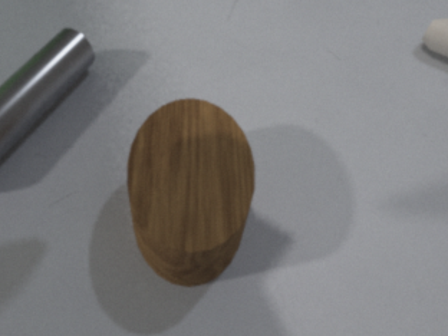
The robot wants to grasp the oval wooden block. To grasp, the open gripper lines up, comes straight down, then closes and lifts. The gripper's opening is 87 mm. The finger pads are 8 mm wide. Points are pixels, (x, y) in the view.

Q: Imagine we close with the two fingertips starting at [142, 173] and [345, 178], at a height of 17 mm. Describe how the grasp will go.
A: A finger hits the oval wooden block on the way in.
